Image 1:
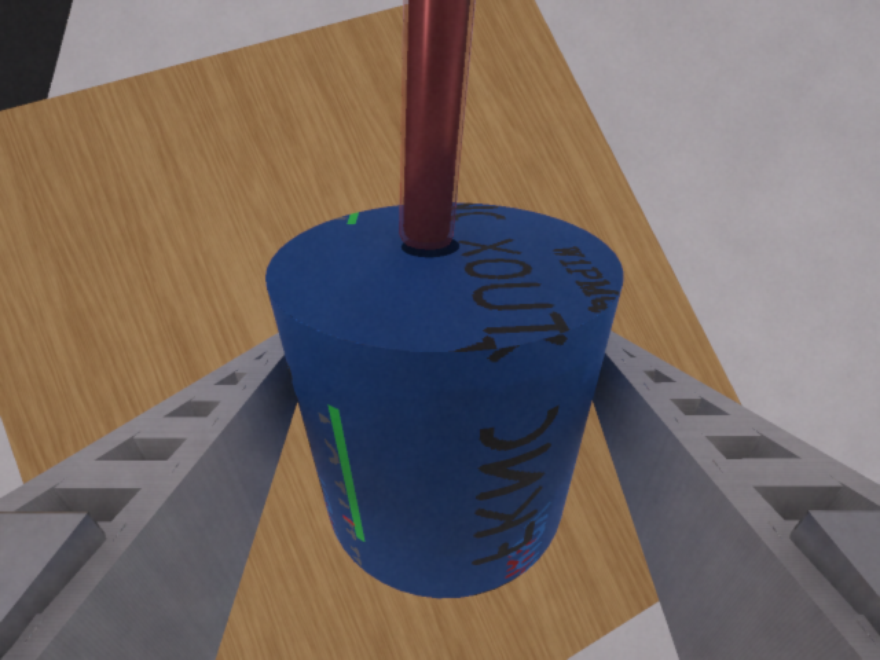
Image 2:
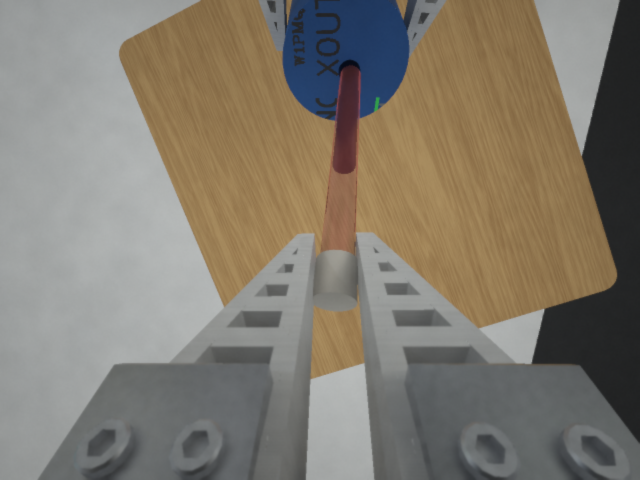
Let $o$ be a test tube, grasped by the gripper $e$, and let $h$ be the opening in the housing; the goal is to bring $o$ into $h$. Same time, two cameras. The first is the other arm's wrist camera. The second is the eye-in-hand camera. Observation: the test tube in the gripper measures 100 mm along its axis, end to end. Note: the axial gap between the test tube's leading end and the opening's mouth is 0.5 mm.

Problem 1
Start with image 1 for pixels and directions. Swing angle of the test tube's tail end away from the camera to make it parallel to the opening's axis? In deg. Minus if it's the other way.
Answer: 0
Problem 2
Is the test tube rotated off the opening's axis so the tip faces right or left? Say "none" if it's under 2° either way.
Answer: Left
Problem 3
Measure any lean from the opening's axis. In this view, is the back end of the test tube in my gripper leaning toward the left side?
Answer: No
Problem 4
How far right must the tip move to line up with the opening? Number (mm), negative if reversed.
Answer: +1
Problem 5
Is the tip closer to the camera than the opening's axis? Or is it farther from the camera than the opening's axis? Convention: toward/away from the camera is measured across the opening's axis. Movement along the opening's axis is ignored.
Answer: Farther
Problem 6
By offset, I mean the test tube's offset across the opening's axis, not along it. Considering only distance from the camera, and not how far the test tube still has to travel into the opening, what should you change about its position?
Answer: Move it closer to the camera
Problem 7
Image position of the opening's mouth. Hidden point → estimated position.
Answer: (430, 245)
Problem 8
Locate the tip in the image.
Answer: (425, 239)
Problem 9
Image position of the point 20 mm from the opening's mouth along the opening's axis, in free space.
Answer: (426, 95)
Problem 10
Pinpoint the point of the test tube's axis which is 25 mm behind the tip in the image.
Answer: (436, 44)
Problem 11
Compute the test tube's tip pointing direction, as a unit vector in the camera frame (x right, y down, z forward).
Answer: [-0.07, 0.83, 0.55]
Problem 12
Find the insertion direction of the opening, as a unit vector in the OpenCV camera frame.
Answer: [0.01, 0.83, 0.55]
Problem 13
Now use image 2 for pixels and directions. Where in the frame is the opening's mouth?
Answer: (349, 71)
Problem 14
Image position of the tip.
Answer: (350, 75)
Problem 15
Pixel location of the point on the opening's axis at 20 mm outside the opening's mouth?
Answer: (351, 98)
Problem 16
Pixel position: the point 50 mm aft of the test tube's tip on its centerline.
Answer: (344, 154)
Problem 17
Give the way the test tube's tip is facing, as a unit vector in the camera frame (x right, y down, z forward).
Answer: [0.09, -0.81, 0.57]
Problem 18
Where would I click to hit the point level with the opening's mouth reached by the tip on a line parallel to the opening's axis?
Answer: (350, 74)
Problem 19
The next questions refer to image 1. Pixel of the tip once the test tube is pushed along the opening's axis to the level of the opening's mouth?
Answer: (426, 242)
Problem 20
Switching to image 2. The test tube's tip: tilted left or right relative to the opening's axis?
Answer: Right
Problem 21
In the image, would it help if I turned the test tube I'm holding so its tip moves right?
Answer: No
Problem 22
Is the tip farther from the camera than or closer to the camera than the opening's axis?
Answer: Farther
